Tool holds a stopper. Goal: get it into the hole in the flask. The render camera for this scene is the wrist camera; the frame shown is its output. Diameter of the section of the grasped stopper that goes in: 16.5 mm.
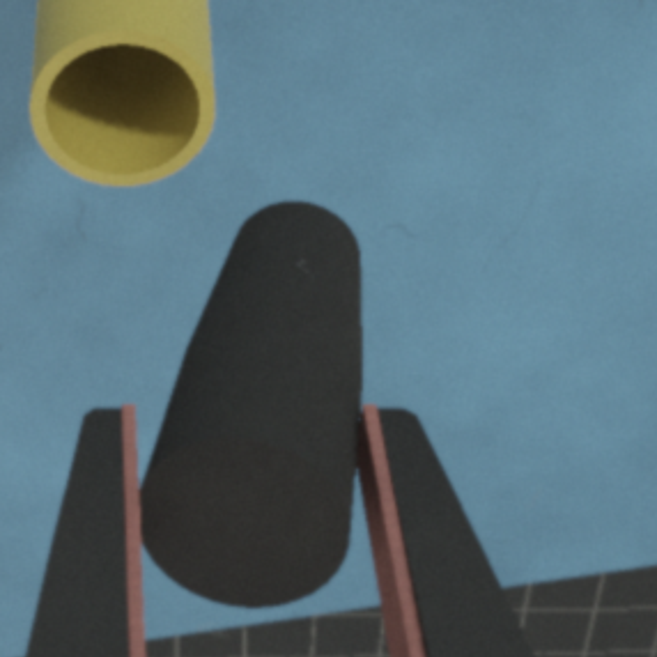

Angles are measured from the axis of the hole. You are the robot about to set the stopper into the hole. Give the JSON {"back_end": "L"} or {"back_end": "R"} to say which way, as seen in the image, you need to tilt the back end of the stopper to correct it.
{"back_end": "R"}
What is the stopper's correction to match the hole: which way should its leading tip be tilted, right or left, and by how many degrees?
Left, 10 degrees
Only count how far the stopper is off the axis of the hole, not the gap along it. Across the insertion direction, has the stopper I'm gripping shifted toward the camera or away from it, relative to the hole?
It has shifted away from the camera.
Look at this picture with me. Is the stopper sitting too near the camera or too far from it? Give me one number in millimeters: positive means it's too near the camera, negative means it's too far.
-6.8 mm
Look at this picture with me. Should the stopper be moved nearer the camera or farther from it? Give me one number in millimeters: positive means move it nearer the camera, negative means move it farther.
+6.8 mm
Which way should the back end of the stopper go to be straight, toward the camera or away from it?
Away from the camera, by 10°.
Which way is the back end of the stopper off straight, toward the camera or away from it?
Toward the camera, by 10°.
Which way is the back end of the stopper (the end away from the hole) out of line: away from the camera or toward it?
Toward it
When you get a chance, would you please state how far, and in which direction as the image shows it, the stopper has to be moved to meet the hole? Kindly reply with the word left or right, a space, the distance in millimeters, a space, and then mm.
left 17.2 mm
